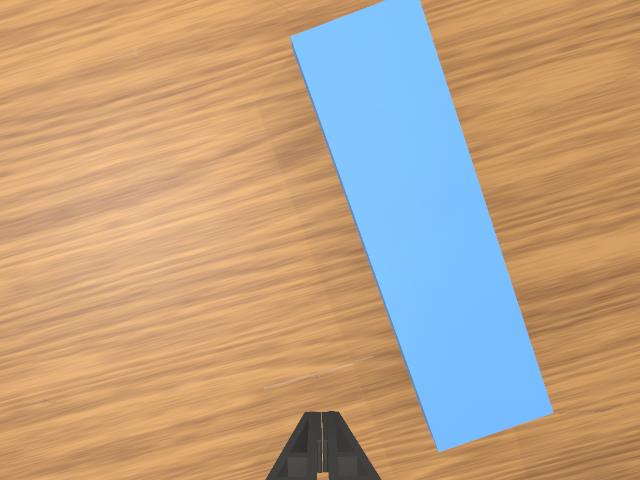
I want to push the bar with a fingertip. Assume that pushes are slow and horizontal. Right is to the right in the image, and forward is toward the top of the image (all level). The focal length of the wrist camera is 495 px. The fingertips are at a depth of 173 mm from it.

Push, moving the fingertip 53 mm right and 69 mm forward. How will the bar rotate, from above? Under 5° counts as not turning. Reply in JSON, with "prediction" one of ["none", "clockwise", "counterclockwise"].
{"prediction": "counterclockwise"}

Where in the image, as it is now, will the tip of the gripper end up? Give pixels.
(482, 228)

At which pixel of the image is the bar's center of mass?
(422, 230)

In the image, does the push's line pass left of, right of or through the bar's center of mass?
Right of it
